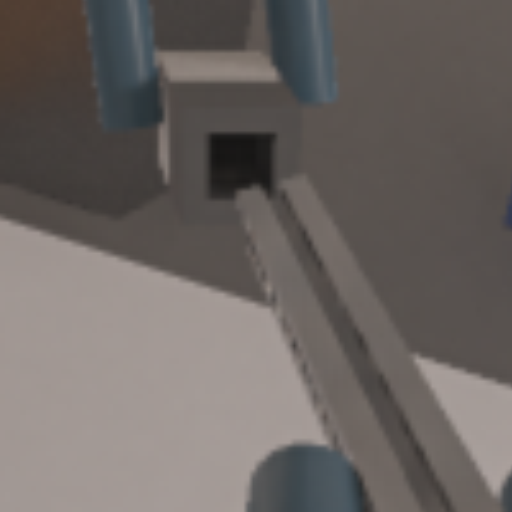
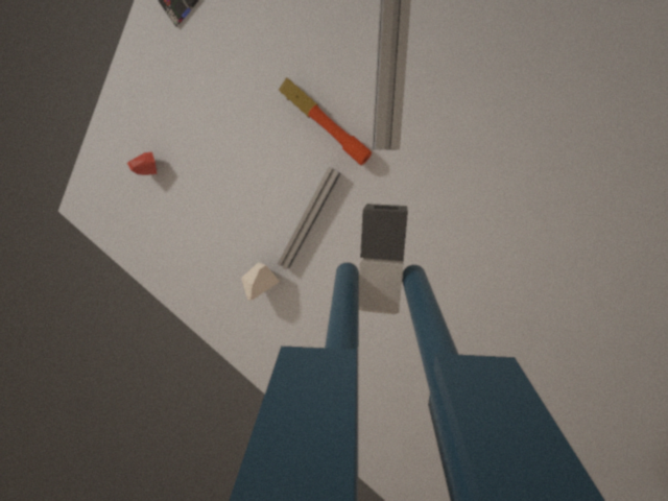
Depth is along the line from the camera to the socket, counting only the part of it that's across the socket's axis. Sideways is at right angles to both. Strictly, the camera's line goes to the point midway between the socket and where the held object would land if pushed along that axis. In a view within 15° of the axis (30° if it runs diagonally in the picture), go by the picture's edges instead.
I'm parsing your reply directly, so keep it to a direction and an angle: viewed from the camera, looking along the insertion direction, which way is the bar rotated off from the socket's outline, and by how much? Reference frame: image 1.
counterclockwise 13°

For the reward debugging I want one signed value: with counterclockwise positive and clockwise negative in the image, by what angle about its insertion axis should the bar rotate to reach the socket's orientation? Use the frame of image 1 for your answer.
-13°

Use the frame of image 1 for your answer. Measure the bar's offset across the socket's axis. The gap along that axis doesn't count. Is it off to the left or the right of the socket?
right

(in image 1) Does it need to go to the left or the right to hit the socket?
left

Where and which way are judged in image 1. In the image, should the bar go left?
Yes

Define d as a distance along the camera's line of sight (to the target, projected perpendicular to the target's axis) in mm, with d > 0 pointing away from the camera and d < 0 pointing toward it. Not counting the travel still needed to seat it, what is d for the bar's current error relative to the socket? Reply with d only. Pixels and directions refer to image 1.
1.9

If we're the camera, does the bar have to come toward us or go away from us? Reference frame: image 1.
toward us

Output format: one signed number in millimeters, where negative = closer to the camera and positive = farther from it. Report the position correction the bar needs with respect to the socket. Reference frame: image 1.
-1.9
